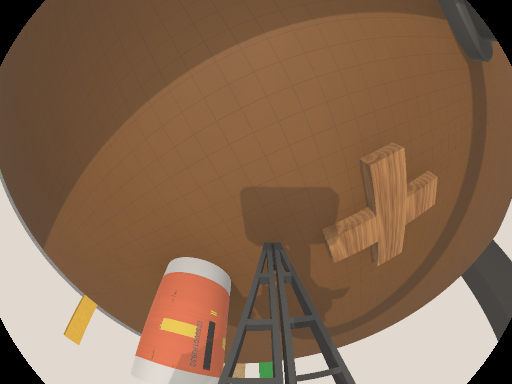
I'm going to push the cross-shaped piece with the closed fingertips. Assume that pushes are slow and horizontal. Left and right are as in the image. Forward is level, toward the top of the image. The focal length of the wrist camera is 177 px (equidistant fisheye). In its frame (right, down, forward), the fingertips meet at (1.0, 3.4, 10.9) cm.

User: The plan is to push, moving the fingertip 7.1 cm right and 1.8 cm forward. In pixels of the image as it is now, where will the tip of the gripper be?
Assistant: (376, 218)

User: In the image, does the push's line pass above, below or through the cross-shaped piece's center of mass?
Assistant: Through it

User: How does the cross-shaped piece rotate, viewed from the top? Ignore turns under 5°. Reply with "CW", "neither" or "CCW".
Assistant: neither
